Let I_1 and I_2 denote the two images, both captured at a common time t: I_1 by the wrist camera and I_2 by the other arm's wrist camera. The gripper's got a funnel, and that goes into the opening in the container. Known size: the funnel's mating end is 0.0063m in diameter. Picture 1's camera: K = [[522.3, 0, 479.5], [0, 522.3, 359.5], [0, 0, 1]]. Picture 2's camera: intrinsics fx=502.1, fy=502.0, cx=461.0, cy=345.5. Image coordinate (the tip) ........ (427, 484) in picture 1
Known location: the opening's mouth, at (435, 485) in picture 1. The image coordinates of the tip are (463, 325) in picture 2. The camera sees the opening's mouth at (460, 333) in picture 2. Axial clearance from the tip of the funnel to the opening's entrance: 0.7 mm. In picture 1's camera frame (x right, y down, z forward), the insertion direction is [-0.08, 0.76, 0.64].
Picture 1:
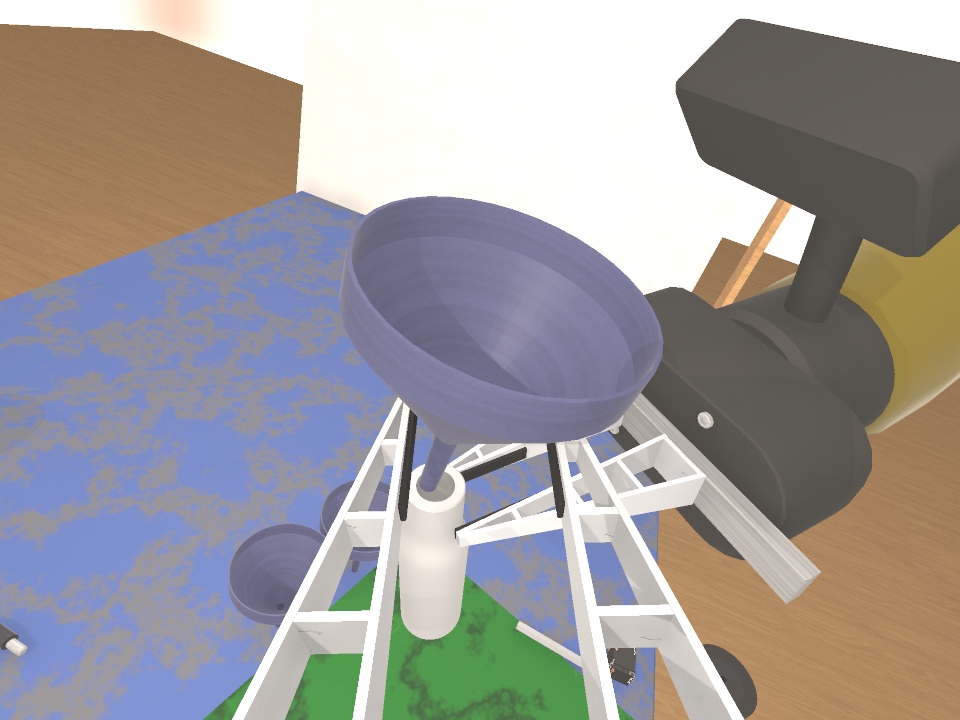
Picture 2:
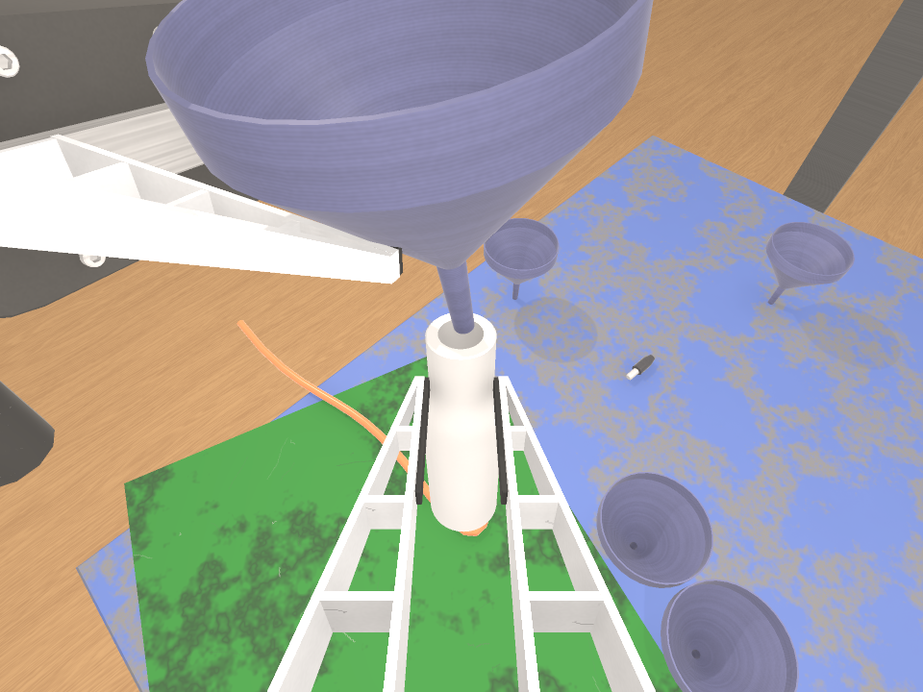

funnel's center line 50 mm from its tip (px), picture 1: (482, 354)
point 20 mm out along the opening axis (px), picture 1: (437, 437)
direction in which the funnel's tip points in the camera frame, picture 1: [-0.30, 0.71, 0.63]
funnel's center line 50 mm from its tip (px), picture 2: (424, 130)
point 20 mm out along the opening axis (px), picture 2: (459, 261)
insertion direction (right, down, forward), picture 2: [0.01, 0.73, 0.68]
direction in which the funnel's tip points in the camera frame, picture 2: [0.13, 0.58, 0.80]
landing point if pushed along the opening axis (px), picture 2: (464, 327)
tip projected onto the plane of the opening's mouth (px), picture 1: (427, 485)
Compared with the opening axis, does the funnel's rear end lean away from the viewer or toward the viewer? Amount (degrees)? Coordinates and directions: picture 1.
toward, 2°
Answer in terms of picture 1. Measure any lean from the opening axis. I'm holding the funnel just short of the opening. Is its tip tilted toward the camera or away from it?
Away from the camera.
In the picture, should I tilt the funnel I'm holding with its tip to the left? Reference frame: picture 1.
No
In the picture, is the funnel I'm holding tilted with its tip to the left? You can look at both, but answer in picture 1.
Yes
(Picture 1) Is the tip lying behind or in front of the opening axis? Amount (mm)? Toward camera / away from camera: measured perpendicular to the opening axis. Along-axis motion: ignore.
in front, 0.1 mm
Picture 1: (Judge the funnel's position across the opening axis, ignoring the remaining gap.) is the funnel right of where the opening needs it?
no
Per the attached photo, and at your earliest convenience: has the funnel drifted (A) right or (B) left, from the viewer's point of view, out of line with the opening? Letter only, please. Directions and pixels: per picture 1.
B
